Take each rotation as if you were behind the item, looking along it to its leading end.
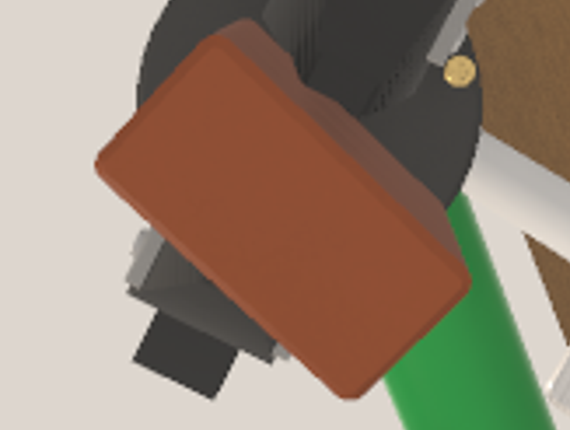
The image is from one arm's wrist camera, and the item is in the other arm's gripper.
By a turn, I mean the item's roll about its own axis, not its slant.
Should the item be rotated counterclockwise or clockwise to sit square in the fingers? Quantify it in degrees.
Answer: clockwise, 16.7°
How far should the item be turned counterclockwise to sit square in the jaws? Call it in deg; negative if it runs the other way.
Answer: -16.7
